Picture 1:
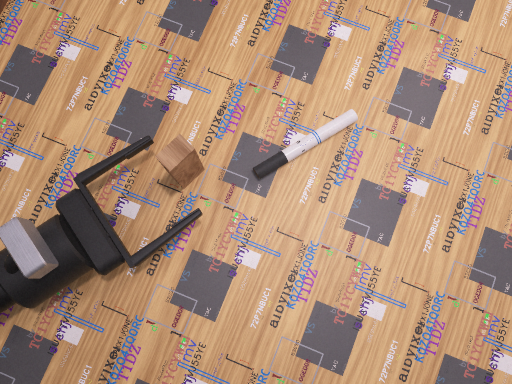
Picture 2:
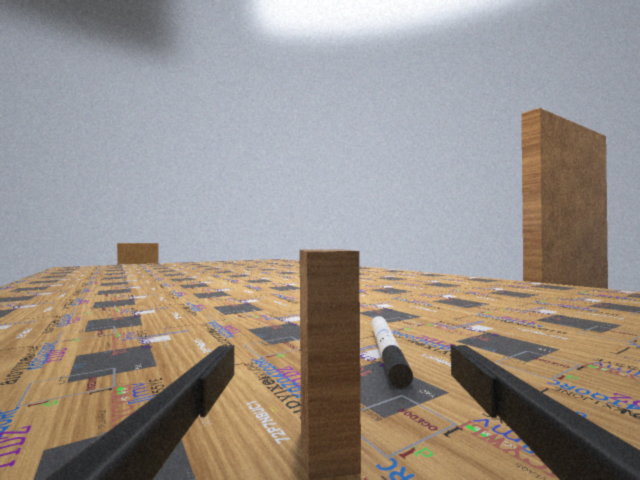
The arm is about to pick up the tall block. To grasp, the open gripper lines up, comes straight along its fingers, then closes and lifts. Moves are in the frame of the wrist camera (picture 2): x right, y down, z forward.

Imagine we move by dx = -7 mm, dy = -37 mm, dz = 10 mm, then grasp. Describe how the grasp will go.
It's held firmly, and lifts cleanly.

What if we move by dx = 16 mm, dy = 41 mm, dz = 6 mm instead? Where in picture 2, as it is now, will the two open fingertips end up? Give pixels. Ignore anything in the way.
[273, 445] and [480, 446]

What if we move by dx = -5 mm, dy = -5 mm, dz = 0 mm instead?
[222, 347] and [437, 347]

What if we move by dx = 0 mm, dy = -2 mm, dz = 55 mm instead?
[258, 322] and [413, 322]

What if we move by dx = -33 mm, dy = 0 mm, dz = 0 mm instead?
[159, 359] and [374, 359]

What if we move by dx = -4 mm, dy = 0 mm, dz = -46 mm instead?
[181, 416] and [500, 416]

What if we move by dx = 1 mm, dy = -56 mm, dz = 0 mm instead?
[237, 231] and [453, 229]

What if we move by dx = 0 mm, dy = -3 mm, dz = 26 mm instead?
[247, 335] and [430, 335]

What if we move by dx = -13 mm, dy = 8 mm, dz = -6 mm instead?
[199, 383] and [423, 383]
